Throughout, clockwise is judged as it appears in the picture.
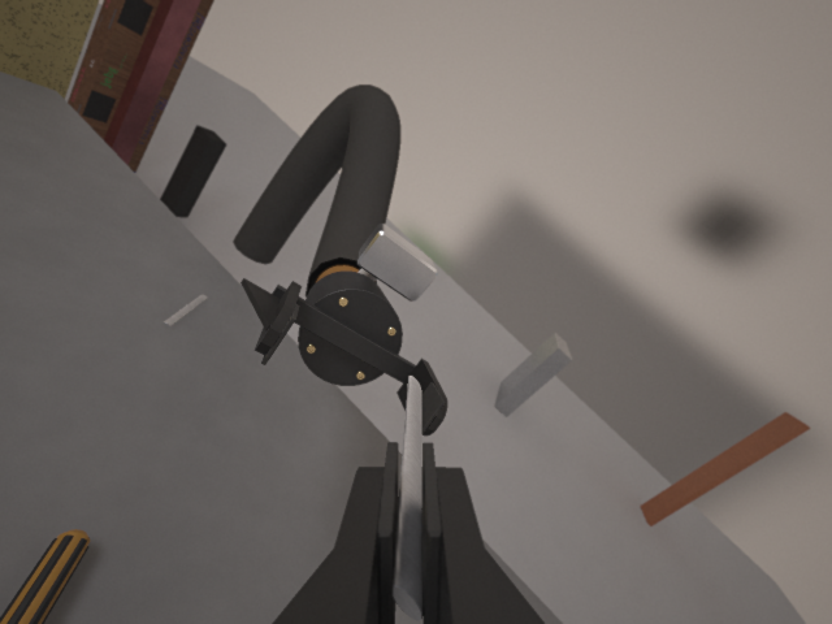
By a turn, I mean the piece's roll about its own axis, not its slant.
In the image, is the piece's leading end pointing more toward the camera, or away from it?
away

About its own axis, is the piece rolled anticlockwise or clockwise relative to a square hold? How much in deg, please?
anticlockwise, 32 degrees
